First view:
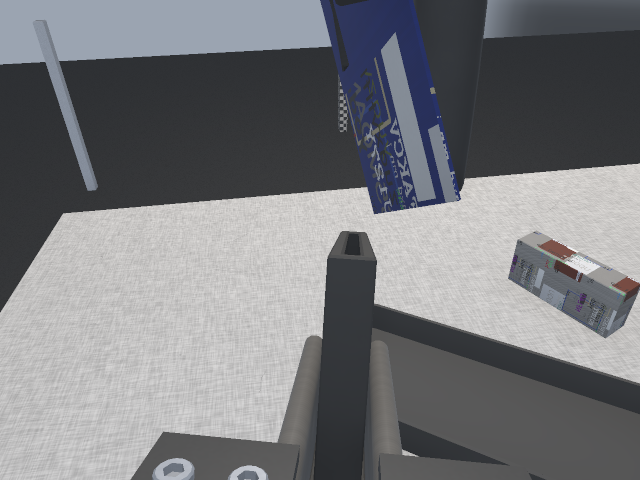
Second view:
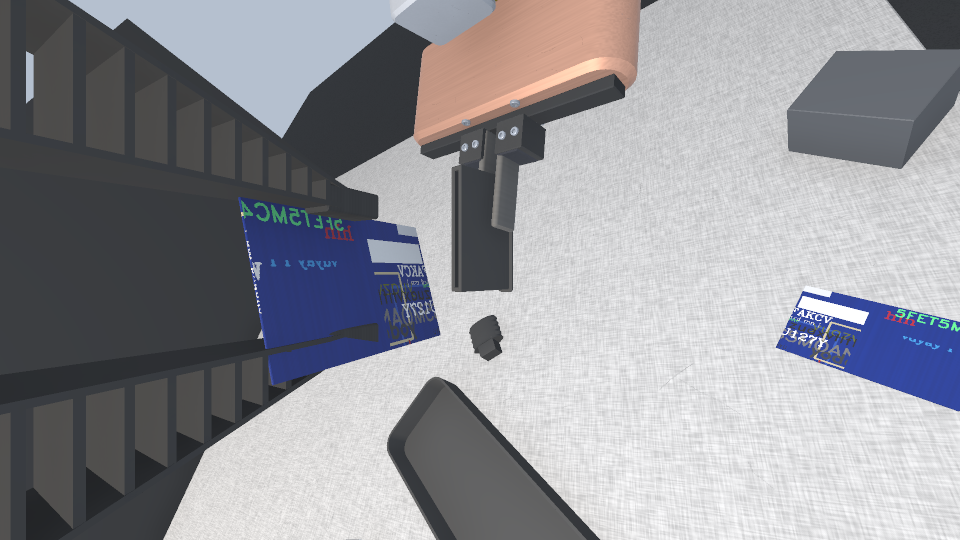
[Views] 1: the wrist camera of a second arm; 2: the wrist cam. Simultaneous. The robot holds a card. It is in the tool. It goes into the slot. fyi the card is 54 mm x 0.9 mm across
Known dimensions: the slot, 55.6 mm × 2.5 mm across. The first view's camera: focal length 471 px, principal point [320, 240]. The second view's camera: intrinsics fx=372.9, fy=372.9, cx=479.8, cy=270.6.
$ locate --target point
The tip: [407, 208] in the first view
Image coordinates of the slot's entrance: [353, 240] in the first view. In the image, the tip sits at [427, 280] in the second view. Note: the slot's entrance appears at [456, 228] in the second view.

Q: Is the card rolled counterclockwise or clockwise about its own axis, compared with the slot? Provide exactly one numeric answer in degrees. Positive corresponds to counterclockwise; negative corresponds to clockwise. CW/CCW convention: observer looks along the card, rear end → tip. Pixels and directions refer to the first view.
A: +15.5
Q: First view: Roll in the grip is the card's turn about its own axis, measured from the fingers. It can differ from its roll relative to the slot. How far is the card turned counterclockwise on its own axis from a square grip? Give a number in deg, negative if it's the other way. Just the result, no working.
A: +15.5
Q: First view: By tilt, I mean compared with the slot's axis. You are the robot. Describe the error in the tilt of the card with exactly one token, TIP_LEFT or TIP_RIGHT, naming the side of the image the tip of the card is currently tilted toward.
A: TIP_RIGHT
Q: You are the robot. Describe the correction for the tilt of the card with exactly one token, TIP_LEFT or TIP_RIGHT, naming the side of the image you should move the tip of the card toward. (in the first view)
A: TIP_LEFT
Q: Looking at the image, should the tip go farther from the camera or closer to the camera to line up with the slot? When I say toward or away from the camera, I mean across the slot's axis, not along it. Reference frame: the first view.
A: Closer
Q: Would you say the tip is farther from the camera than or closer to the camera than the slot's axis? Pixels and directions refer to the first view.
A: Farther
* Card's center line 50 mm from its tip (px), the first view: [358, 10]
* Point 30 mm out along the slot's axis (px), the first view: [363, 87]
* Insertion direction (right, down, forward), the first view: [-0.06, 0.99, 0.08]
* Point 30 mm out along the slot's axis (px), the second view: [403, 222]
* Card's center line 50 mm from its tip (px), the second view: [351, 283]
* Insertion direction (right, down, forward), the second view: [0.69, 0.00, 0.73]
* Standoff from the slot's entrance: 6.8 mm
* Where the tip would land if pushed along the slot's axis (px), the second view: [438, 280]
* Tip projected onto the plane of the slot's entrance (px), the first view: [405, 236]
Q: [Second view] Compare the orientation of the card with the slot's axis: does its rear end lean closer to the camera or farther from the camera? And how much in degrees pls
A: Closer, 18.0 deg
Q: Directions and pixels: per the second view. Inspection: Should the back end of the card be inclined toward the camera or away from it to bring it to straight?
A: The back end should be inclined 18.0° away from the camera.
